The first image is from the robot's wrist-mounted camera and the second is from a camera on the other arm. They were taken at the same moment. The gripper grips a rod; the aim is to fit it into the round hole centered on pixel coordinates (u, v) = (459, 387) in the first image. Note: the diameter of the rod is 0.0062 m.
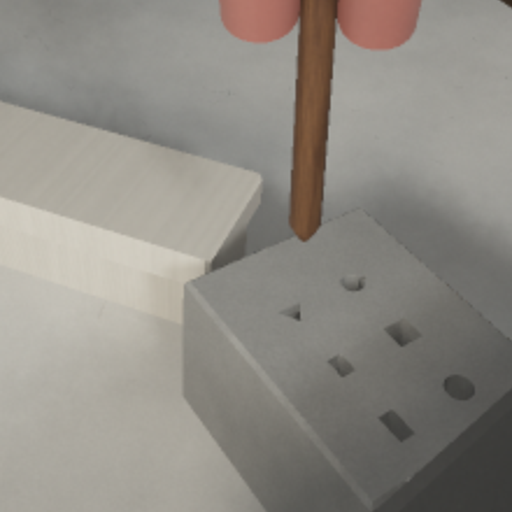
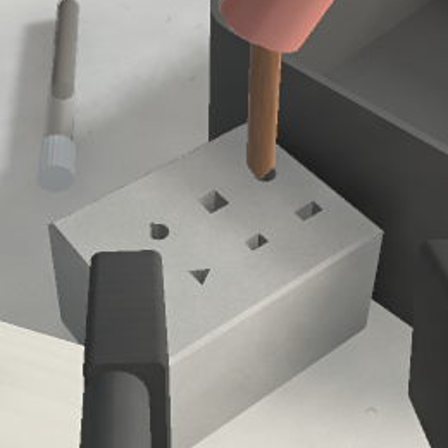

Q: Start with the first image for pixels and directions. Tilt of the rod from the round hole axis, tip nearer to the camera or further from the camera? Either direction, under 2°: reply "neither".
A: neither
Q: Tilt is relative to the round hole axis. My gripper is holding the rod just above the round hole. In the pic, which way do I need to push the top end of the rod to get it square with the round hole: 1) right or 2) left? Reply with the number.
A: 1
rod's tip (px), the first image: (304, 237)
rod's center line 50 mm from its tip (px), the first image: (318, 7)
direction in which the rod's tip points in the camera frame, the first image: [-0.03, 0.84, 0.54]
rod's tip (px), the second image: (259, 174)
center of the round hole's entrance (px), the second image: (264, 173)
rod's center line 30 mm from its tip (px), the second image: (264, 71)
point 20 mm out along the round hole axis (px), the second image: (267, 118)
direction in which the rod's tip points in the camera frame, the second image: [0.05, 0.77, 0.64]
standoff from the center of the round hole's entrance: 35 mm
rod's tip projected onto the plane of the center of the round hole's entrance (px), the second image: (253, 275)
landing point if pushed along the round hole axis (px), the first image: (291, 357)
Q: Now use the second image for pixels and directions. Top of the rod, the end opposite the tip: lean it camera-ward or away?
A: Away
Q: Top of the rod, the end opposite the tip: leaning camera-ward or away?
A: Camera-ward
